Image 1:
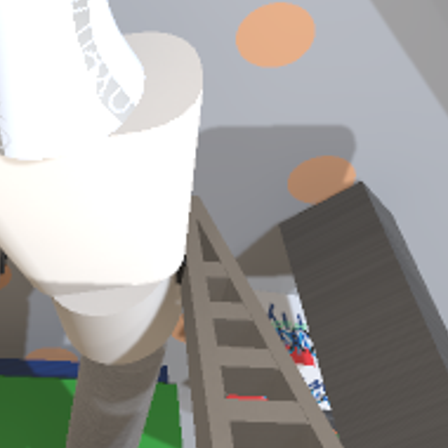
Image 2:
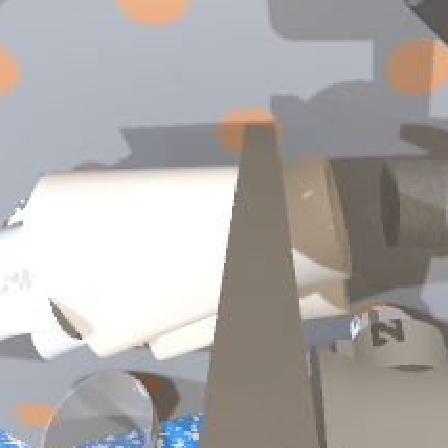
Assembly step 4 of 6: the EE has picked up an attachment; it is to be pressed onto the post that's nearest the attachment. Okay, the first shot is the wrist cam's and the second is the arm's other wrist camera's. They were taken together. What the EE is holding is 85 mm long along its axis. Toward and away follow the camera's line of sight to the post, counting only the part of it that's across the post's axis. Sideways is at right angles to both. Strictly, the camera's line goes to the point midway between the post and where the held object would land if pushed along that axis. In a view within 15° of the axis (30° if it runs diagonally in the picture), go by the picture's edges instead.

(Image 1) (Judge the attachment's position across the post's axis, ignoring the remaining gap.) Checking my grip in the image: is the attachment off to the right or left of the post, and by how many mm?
Left, 2.4 mm

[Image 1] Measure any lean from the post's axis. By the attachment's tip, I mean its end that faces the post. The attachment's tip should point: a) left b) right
a

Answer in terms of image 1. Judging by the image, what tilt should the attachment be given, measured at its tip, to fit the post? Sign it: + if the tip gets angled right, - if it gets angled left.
-17°

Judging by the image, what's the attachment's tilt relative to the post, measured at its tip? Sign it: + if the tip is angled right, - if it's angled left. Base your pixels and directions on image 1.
17°

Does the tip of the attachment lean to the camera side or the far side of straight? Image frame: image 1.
It leans to the far side, by 5°.

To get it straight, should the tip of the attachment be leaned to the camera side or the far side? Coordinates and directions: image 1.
Lean it 5° to the camera side.

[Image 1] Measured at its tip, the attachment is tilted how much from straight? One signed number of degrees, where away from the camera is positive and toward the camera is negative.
+5°

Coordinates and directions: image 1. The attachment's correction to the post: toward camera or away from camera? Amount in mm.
Away from camera, 0.9 mm.

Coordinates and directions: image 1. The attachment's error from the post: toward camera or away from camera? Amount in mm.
Toward camera, 0.9 mm.

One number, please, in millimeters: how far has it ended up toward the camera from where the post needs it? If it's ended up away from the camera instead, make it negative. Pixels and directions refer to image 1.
+0.9 mm
